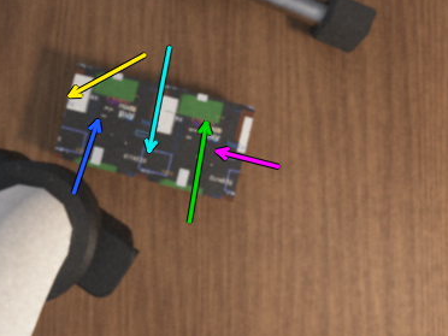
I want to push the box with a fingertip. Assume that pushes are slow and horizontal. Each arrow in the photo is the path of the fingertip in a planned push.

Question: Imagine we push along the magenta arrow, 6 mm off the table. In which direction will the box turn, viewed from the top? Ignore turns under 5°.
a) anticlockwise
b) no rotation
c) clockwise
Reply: b
